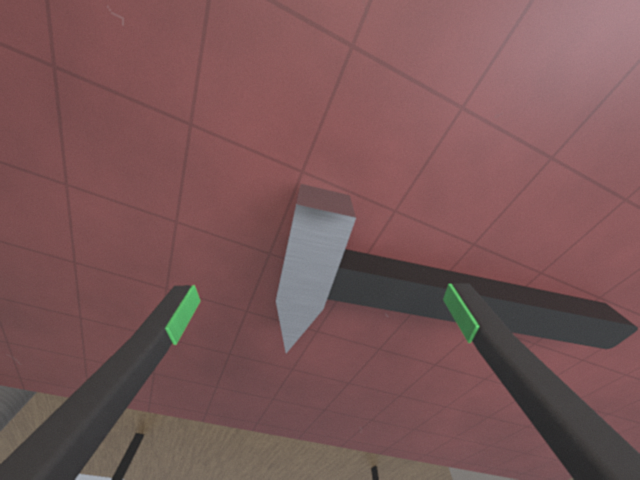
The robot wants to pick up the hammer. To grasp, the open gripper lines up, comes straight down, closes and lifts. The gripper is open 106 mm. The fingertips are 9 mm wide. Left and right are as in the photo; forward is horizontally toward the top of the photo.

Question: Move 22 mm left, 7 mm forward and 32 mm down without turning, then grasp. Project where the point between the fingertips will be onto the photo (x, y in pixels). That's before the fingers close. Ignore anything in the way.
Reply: (279, 239)

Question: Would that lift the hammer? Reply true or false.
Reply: true

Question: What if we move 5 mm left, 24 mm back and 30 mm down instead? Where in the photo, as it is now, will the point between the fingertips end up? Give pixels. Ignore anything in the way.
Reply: (313, 286)

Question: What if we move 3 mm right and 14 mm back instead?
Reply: (328, 314)

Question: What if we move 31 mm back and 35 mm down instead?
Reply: (321, 289)

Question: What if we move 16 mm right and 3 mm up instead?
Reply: (358, 296)
